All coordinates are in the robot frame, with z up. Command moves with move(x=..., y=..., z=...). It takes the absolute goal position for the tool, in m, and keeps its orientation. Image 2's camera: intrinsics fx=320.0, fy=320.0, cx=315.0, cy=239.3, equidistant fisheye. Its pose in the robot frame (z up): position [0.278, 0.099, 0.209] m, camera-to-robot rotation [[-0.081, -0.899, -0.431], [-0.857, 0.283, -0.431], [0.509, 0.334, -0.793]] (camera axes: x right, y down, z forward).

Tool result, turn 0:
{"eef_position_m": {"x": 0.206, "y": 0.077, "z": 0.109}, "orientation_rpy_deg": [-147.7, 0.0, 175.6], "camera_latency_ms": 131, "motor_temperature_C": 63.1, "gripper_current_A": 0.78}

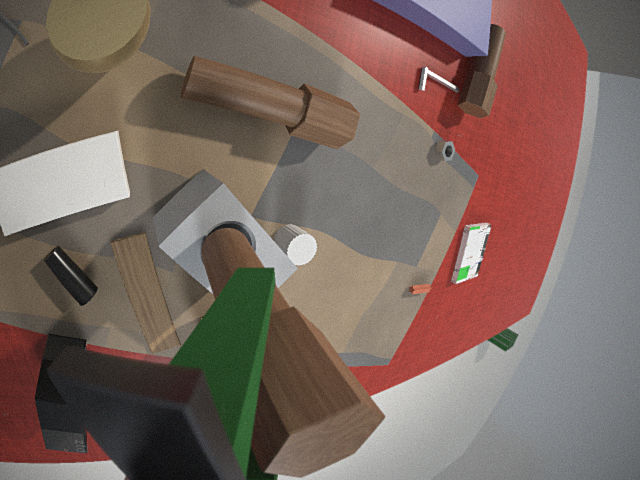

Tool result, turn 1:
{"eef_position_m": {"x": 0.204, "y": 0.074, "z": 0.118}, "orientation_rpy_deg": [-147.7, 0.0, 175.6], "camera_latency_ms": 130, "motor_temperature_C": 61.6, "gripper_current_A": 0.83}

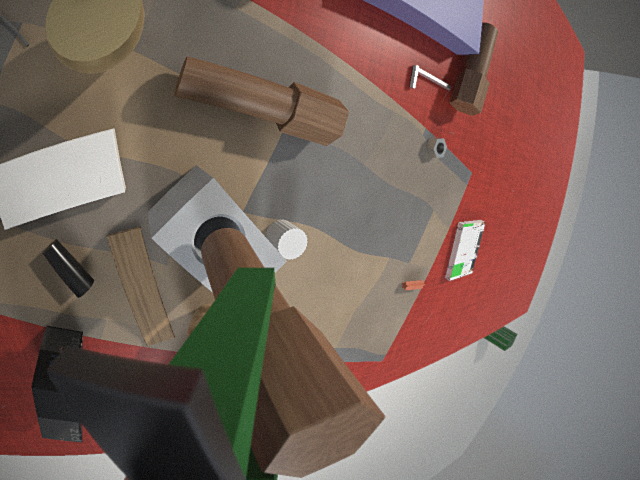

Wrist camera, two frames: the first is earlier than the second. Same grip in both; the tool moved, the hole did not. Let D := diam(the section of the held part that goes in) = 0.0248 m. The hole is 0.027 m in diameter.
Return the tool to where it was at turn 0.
move(x=0.206, y=0.077, z=0.109)
